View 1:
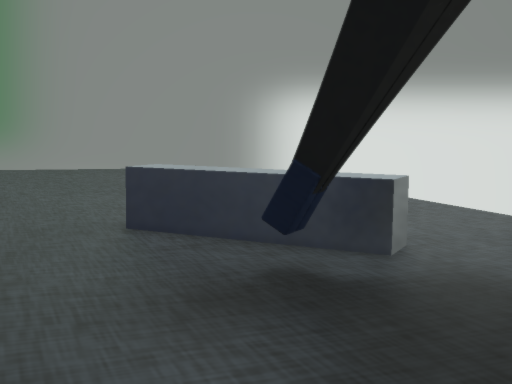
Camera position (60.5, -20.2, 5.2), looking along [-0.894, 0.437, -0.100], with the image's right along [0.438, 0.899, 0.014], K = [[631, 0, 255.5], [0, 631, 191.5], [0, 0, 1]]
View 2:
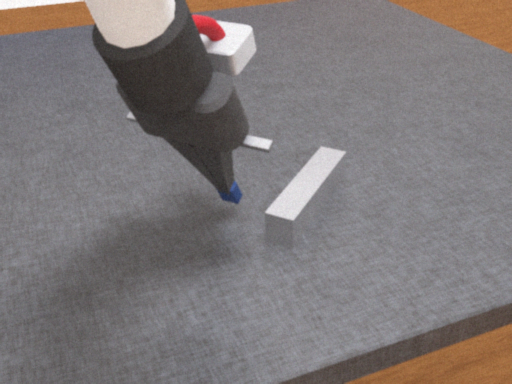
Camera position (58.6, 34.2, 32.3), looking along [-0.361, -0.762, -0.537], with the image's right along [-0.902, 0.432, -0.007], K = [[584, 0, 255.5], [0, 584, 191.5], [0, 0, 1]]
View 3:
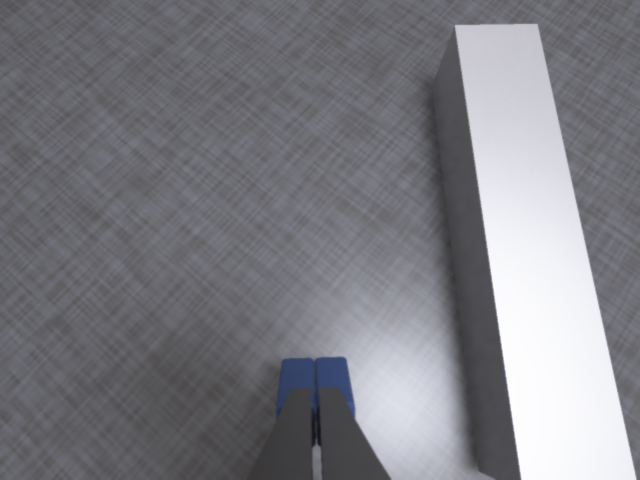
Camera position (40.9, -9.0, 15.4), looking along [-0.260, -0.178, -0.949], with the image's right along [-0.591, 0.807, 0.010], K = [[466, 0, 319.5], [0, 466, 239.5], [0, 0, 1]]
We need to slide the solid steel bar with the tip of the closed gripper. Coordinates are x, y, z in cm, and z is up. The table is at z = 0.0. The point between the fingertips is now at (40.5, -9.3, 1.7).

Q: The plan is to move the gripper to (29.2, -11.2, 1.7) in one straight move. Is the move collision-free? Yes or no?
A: No

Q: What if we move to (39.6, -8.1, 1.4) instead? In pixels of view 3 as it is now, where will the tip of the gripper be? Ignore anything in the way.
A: (366, 374)

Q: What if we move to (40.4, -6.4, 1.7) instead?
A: (404, 437)

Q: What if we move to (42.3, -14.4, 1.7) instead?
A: (137, 319)

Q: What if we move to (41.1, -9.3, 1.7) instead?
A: (301, 394)
